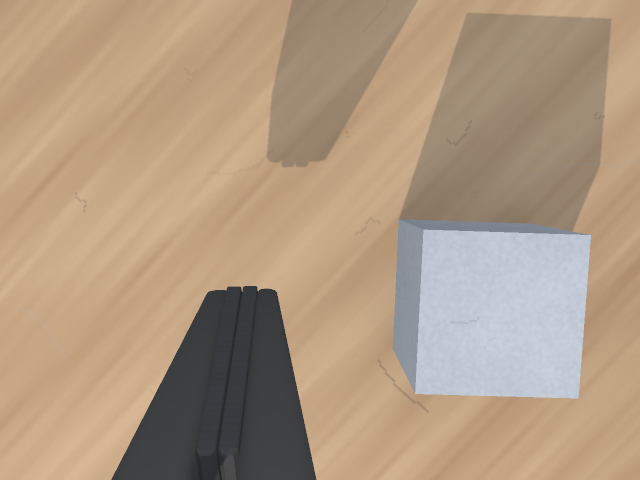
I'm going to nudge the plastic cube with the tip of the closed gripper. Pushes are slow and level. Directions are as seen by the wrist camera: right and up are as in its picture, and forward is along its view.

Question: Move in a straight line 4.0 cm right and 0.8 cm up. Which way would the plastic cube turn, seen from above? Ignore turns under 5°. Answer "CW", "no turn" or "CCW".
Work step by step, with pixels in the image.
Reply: The push goes from [244, 307] to [512, 251].
In the image, it goes mostly right.
The center of mass is at [479, 299]. Projected to the push's height, it's at [491, 308].
The push's line passes above the center of mass.
Pushing right, above the center of mass, turns it clockwise.
Answer: CW

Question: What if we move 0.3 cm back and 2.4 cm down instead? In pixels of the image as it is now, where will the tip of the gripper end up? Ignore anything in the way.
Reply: [241, 479]
